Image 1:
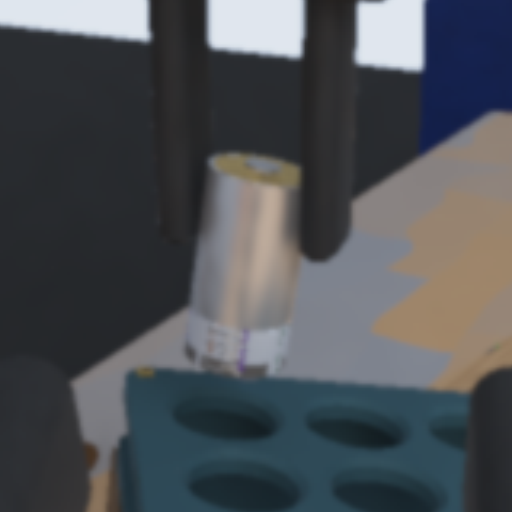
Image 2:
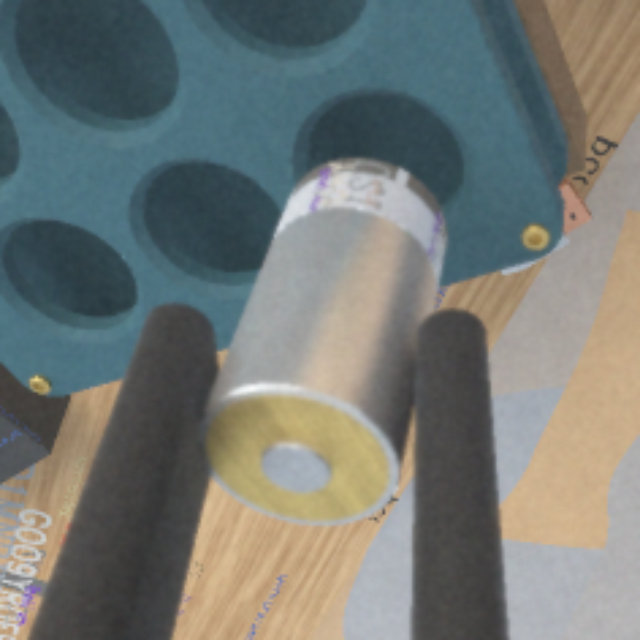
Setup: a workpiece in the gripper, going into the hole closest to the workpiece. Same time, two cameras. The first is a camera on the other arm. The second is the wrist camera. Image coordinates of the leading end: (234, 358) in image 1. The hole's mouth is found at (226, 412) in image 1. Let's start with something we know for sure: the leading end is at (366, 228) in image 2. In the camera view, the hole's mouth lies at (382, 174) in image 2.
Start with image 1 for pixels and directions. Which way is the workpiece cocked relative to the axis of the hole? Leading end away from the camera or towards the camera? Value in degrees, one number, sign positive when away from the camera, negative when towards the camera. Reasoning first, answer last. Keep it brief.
If it were straight, the workpiece would be seen about 67° from end-on
It's seen about 67° from end-on
Its tail end leans 67 - 67 = 0°
Answer: 0
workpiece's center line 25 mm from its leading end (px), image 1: (247, 267)
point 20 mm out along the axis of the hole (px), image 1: (236, 343)
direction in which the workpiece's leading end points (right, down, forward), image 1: [-0.19, 0.87, 0.46]
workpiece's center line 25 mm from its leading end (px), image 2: (336, 331)
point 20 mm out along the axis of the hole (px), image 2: (362, 243)
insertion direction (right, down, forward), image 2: [0.15, -0.70, 0.69]
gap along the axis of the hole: 16.0 mm
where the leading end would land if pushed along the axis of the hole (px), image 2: (383, 173)
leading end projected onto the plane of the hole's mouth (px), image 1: (226, 412)

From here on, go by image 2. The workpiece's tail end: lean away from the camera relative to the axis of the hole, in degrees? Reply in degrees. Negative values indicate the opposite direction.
0
